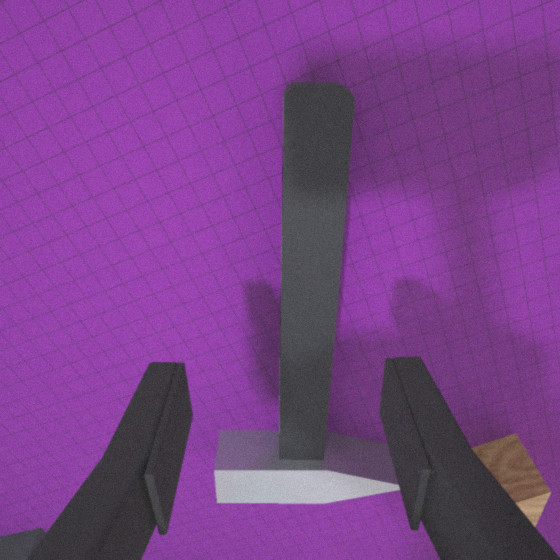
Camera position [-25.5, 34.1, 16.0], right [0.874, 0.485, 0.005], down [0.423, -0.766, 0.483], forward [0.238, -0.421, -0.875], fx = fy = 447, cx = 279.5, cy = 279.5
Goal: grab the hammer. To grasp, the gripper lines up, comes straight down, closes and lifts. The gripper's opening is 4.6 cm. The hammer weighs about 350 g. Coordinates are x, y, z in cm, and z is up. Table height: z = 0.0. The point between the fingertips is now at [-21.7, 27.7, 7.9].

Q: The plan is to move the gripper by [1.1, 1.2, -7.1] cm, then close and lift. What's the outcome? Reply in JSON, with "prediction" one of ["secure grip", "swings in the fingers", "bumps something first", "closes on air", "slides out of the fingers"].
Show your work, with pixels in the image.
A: Open fingertips: [261, 245] and [384, 243]
Their height above the table: 0.7 cm
Way in: clear.
The fingers overlap it by 1.0 cm from their tips.
Width at the pads: 2.2 cm
Once gripped, the pads press on it head-on.
Weight: about 350 g
Center of mass: [294, 452], 10.7 cm horizontally from the middle of where it's gripped
That's more twist than the pads can resist.
Answer: {"prediction": "swings in the fingers"}
